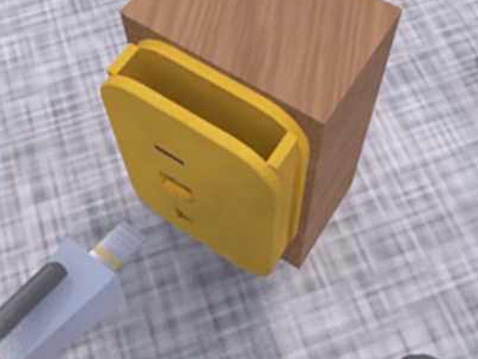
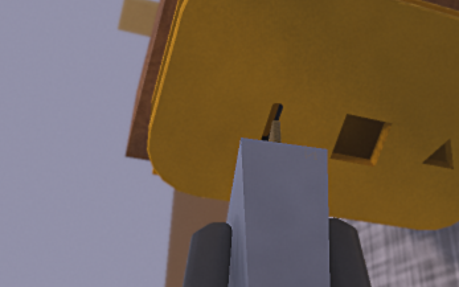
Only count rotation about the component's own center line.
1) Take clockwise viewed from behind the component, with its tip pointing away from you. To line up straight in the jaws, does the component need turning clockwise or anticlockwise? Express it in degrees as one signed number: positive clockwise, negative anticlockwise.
-11
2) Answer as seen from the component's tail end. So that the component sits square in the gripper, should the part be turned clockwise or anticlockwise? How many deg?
11° anticlockwise
